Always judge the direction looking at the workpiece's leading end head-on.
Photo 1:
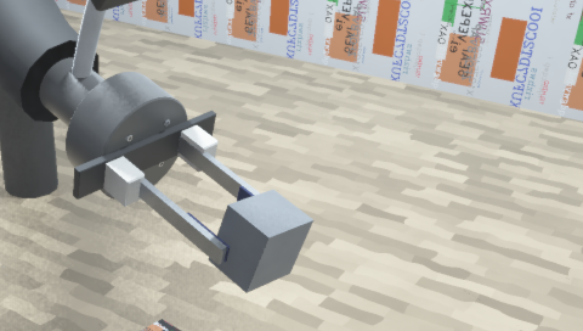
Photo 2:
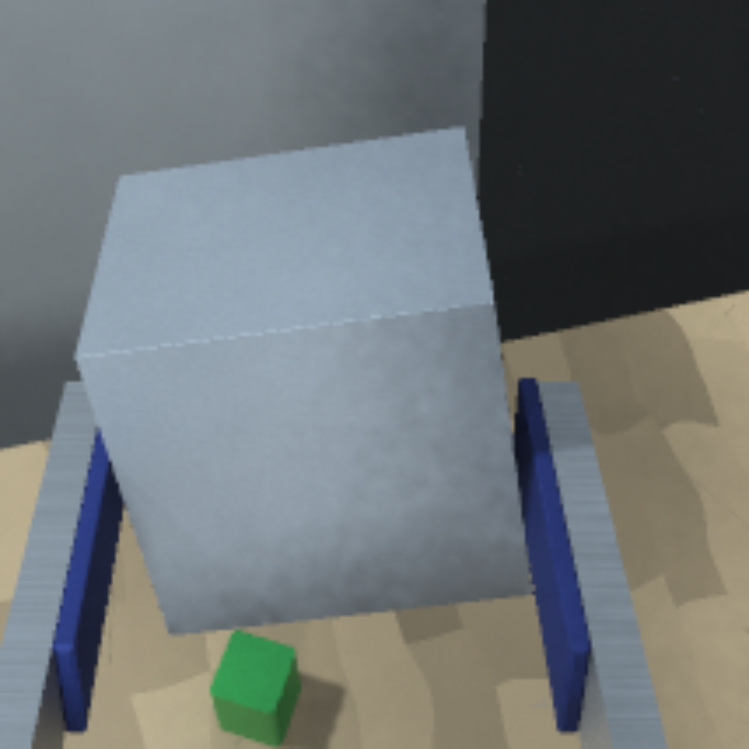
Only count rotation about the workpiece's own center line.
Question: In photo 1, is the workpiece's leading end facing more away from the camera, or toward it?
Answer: Toward
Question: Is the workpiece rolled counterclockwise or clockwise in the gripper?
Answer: Clockwise
